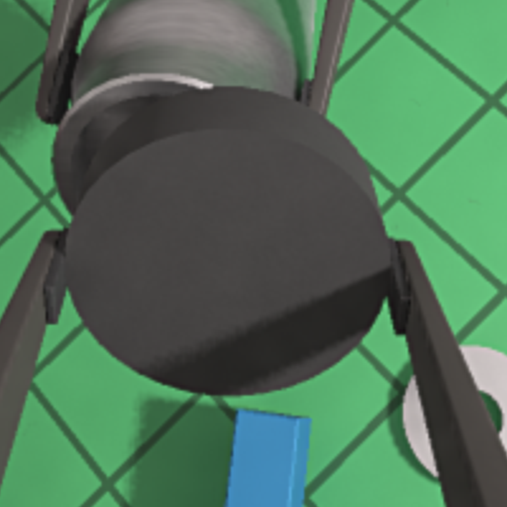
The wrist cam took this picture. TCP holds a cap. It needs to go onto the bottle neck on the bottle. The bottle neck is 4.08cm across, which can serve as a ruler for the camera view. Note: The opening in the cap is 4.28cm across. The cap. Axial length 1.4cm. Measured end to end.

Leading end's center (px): (227, 220)
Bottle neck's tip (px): (165, 180)
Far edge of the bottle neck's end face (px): (146, 265)
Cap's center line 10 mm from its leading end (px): (226, 257)
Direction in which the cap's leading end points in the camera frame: [0.04, -0.45, 0.89]
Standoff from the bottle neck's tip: 10 mm
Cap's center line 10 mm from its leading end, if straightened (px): (220, 260)
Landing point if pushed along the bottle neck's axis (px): (234, 184)
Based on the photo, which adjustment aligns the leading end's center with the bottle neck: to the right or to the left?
Left
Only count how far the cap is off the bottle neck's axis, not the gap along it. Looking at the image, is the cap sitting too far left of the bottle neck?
No
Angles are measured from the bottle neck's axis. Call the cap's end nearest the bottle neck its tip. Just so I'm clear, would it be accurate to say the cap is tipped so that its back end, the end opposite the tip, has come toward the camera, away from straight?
Yes
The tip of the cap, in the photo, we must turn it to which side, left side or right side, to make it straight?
right
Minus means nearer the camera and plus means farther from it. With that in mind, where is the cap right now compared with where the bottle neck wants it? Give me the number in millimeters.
-3 mm
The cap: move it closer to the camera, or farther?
Farther
